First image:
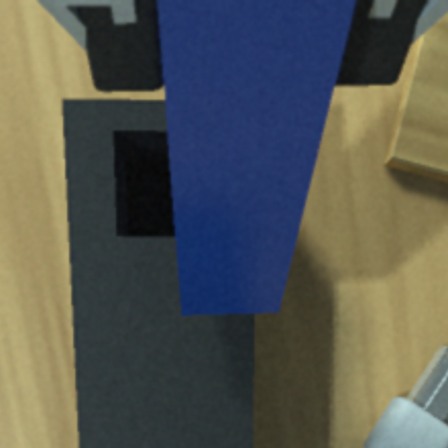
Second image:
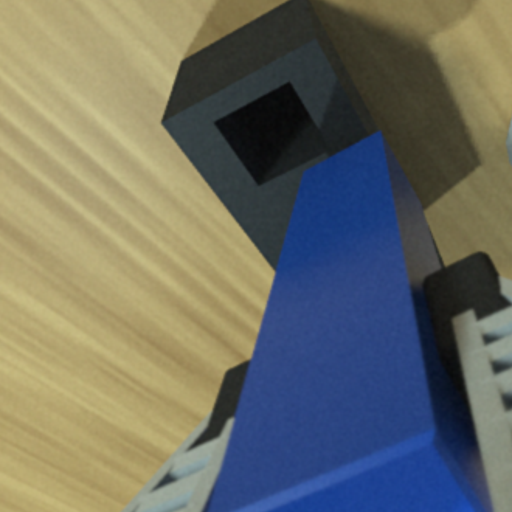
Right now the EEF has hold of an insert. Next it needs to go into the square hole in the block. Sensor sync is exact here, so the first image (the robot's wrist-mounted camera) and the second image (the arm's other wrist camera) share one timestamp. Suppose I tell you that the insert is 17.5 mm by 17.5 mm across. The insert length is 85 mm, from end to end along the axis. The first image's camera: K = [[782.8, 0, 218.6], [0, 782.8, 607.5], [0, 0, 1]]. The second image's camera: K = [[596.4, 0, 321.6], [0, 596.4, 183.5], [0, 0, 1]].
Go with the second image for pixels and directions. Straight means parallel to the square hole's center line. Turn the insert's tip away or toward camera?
toward
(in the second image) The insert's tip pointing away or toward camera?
away
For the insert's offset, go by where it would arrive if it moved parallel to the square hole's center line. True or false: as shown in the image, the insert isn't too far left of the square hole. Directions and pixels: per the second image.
True
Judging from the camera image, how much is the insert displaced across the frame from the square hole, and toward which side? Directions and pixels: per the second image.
16 mm toward the right
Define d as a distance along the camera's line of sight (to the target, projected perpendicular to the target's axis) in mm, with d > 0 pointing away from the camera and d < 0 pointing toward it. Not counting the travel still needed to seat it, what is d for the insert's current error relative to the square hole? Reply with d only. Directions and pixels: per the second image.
10
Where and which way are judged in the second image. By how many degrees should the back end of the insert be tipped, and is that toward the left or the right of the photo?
5.8°, toward the right.
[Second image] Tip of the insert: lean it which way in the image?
Left
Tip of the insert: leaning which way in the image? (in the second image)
Right
